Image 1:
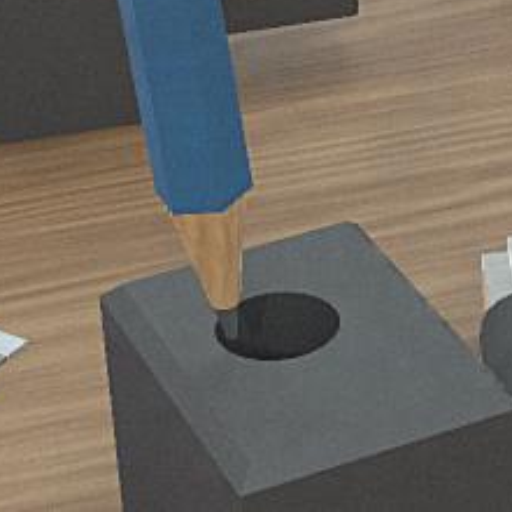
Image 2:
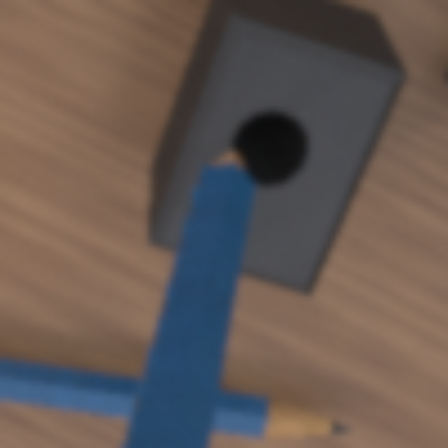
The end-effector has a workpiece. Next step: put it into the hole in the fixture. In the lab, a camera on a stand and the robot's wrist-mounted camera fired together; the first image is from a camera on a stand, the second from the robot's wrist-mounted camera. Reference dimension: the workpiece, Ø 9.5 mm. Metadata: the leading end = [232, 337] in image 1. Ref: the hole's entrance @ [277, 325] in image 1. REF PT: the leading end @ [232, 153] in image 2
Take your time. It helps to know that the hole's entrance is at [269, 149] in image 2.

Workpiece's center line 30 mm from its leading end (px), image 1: [183, 79]
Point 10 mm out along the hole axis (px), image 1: [270, 238]
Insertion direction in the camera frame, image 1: [0.04, 0.92, 0.40]
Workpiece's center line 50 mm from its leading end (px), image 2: [204, 274]
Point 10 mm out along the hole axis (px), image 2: [273, 169]
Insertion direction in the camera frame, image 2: [0.07, -0.50, 0.86]
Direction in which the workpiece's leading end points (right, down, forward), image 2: [0.18, -0.51, 0.84]
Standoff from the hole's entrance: 1.6 mm
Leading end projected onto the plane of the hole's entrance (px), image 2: [232, 150]
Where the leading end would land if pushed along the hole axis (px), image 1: [233, 350]
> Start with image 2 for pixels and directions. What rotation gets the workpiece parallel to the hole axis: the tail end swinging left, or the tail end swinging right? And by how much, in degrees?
Right, 6.0°
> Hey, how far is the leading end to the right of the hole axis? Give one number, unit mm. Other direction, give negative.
-5.8
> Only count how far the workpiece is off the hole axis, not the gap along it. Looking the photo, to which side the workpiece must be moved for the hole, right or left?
Right
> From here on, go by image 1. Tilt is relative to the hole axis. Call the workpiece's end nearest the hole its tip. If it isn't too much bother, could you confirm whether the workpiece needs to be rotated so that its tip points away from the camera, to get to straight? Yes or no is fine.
No
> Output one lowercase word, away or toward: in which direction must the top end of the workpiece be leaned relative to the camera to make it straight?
away
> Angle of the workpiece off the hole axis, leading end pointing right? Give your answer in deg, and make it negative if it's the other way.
4.4
